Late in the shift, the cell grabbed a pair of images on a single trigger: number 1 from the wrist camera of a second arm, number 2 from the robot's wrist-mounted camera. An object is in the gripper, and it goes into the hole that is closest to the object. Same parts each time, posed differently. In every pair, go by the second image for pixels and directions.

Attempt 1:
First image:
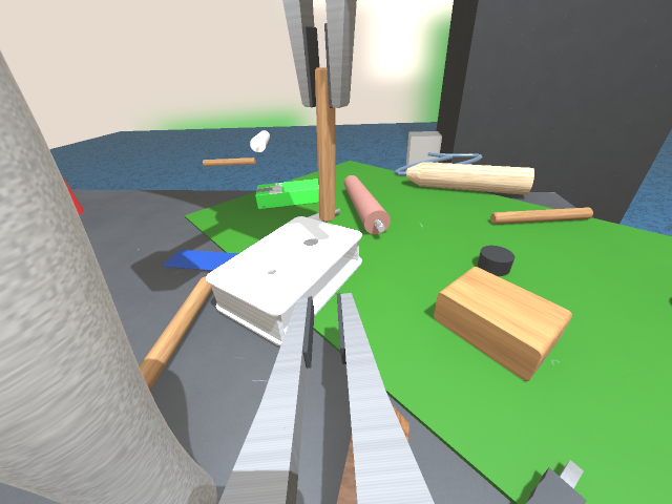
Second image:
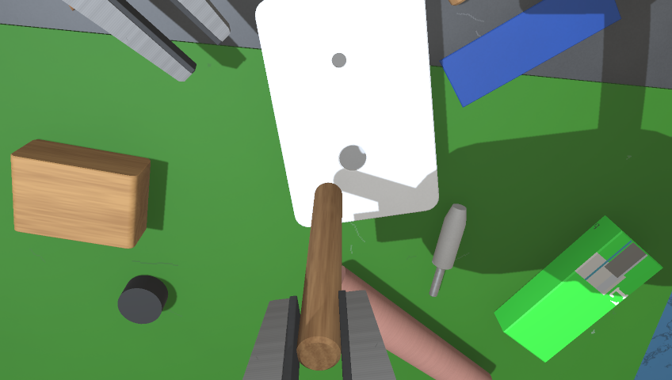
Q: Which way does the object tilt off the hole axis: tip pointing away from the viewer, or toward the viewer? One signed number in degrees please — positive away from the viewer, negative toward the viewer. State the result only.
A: -1.7
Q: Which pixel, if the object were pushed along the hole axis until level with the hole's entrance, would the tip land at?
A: (327, 176)
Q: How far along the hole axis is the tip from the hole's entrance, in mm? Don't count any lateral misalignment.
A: 16.8 mm

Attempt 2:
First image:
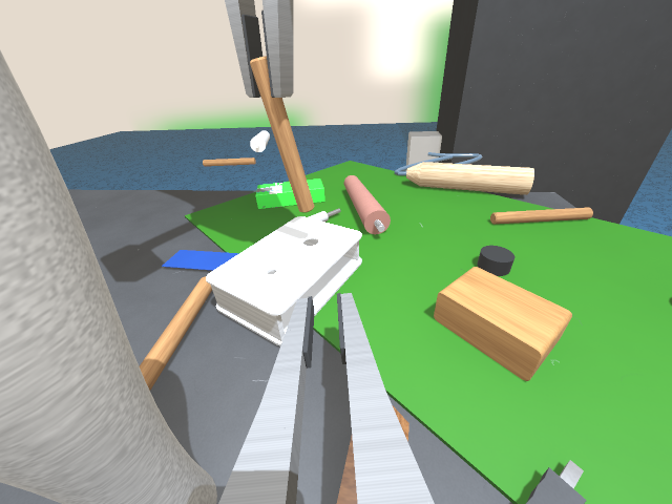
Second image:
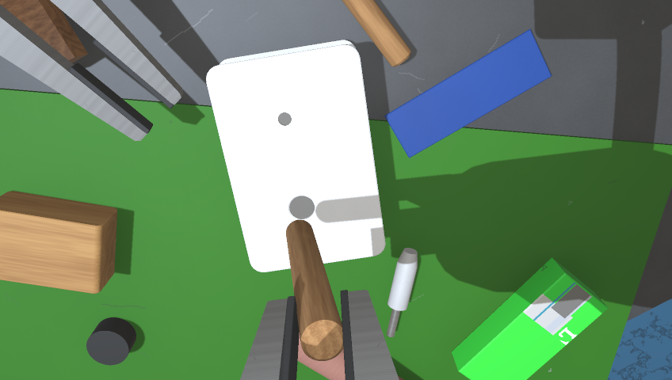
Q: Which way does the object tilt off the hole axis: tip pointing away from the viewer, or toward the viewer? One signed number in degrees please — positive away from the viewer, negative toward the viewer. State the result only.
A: 8.4
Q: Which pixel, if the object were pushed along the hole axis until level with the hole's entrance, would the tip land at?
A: (302, 207)
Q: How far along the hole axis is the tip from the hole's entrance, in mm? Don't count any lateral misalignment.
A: 23.5 mm

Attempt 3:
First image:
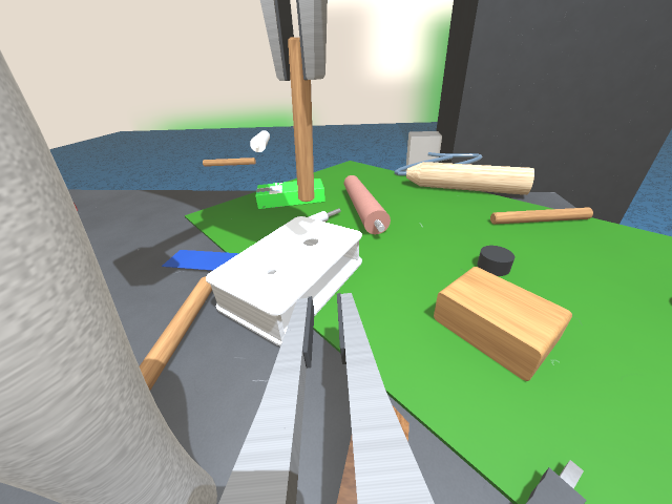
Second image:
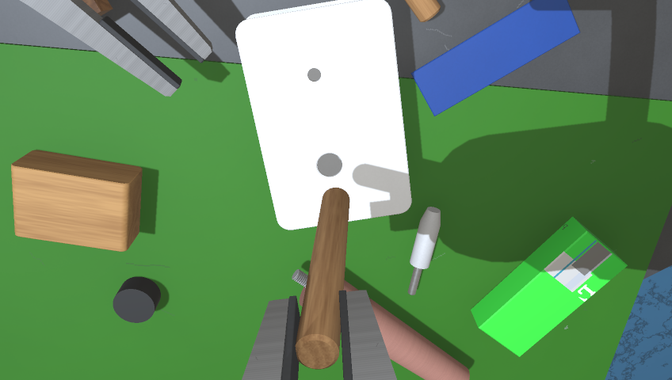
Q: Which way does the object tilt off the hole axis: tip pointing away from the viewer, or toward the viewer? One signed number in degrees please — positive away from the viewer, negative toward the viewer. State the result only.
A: -0.3
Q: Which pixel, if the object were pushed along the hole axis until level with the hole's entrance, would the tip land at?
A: (334, 169)
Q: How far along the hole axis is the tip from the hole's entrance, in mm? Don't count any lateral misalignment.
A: 29.4 mm

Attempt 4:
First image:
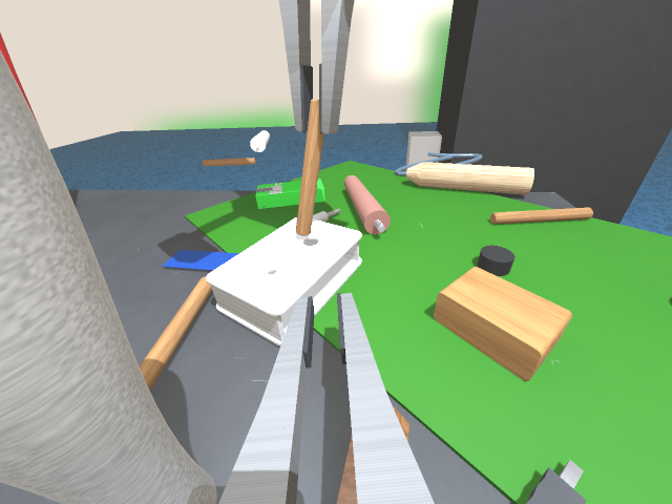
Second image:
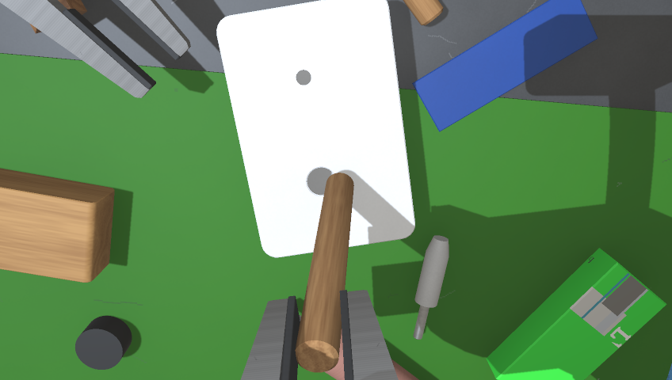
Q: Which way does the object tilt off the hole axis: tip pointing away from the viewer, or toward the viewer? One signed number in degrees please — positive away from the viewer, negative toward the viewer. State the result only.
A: -13.1
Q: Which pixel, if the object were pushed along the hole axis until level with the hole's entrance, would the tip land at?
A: (340, 180)
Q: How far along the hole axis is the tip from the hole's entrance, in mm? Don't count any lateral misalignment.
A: 4.0 mm

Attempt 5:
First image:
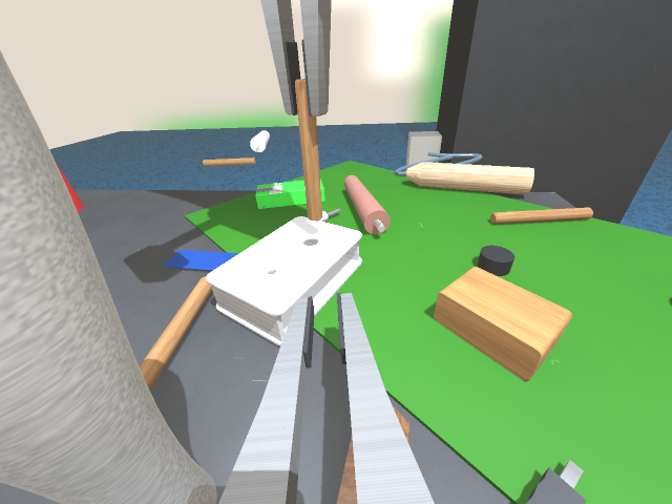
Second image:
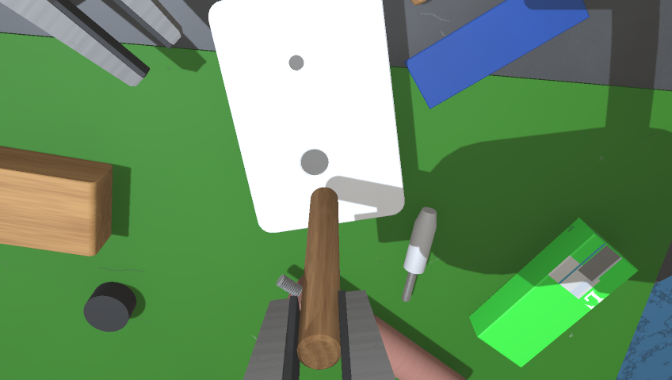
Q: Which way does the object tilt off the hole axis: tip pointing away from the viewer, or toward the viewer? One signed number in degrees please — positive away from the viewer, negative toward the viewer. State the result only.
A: -0.1
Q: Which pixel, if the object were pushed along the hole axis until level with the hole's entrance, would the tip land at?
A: (324, 185)
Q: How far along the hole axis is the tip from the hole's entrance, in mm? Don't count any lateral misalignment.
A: 12.3 mm

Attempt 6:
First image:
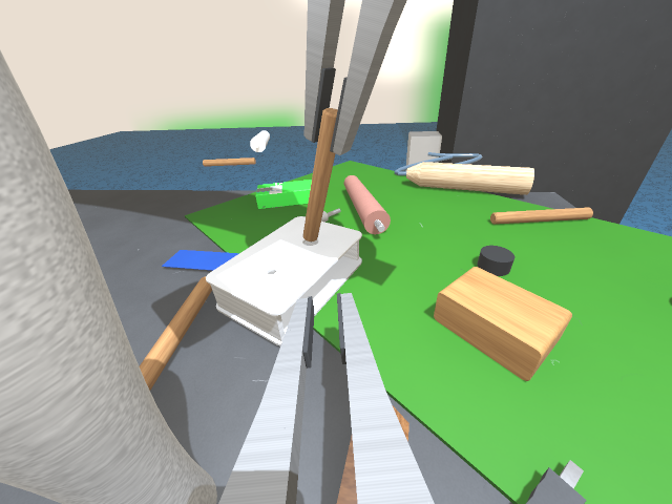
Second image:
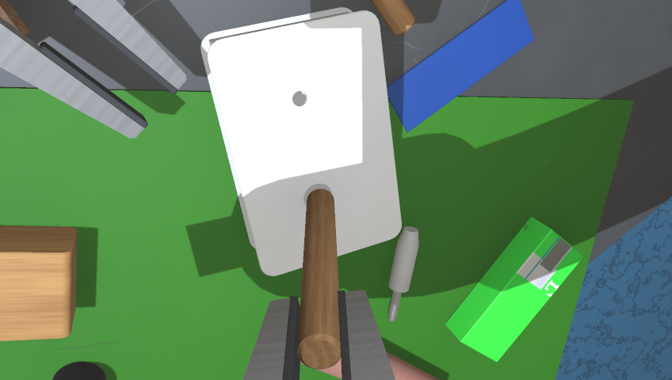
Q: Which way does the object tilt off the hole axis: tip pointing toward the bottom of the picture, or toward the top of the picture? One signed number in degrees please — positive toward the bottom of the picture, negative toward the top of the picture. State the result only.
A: -1.4
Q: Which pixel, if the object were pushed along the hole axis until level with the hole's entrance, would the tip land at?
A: (318, 197)
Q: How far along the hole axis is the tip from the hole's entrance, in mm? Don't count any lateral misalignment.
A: 2.9 mm
